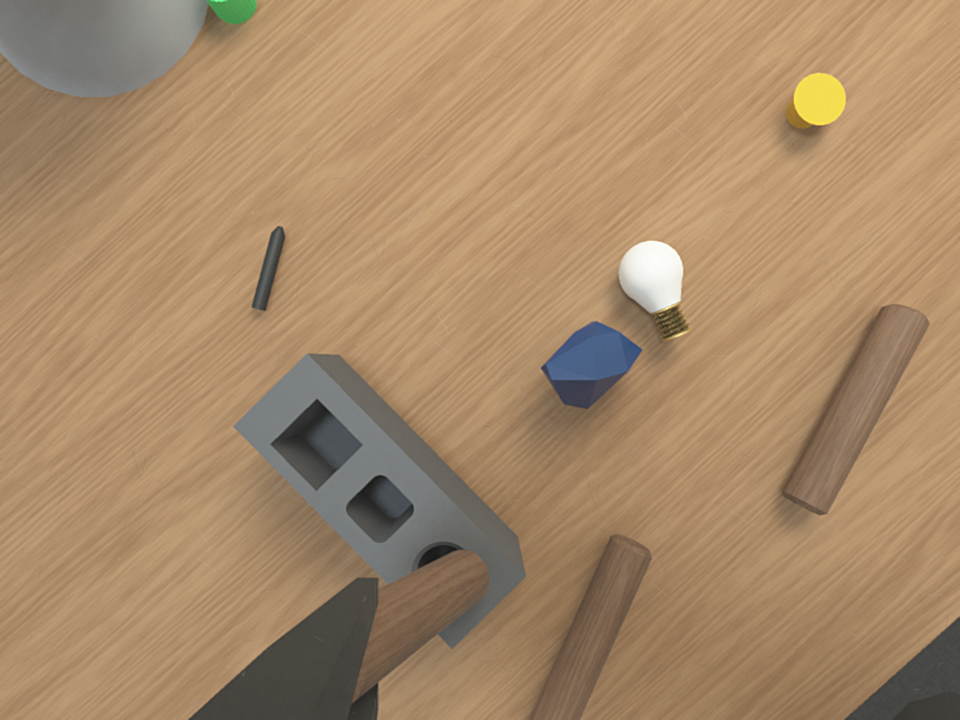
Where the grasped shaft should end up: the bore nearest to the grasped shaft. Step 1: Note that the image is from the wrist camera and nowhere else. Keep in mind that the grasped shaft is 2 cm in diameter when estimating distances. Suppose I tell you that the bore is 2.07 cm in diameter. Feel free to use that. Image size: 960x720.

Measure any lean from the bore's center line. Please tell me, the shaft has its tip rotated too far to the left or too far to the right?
Too far to the right.

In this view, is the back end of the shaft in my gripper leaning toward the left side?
Yes

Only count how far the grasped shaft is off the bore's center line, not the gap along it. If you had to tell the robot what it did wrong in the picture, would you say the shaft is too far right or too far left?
I'd say it's too far right.

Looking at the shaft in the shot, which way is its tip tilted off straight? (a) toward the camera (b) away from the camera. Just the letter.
b

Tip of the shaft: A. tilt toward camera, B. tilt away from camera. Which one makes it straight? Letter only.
A

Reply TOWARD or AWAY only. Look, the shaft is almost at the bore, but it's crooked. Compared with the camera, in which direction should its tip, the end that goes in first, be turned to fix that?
TOWARD
